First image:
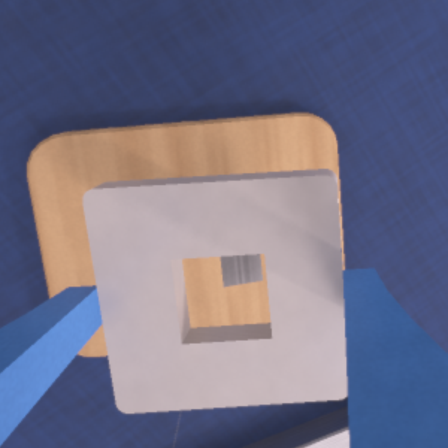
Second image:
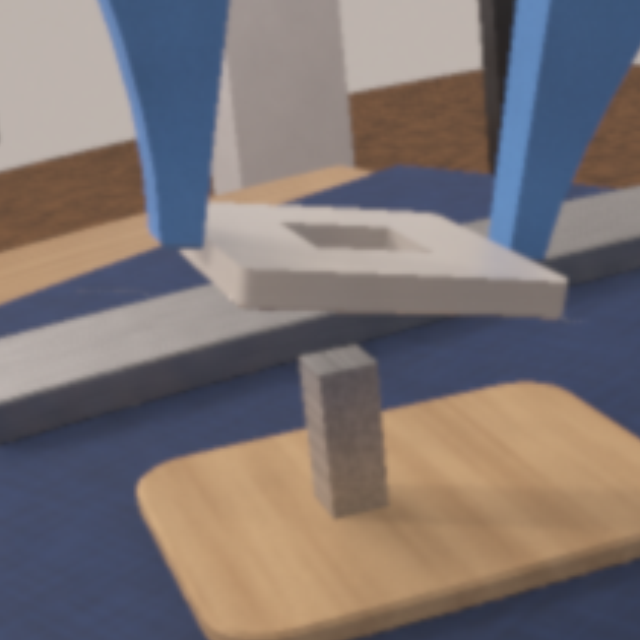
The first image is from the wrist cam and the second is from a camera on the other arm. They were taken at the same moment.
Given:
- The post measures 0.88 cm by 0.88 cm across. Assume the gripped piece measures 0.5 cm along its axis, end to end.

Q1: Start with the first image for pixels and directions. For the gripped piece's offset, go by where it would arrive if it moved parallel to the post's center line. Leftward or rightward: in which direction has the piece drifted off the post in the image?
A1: Leftward
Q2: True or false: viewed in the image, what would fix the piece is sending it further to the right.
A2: True
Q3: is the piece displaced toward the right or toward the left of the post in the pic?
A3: toward the left
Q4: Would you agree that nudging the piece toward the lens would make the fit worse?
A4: Yes
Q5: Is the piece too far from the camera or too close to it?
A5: Too close to the camera, by 2 mm.
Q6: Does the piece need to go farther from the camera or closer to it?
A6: Farther from the camera, by 2 mm.
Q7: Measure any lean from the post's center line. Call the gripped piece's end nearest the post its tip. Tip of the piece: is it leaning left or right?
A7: Right.
